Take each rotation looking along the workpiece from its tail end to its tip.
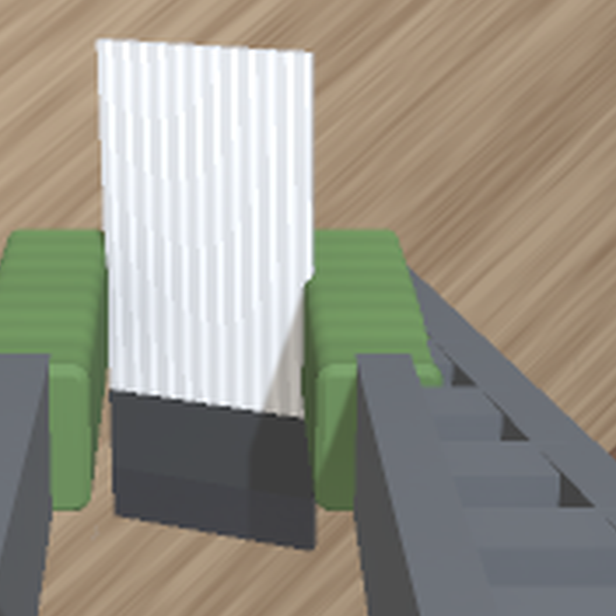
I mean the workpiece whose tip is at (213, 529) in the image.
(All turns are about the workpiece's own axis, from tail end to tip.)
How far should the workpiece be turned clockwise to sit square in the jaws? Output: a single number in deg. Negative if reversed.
-21
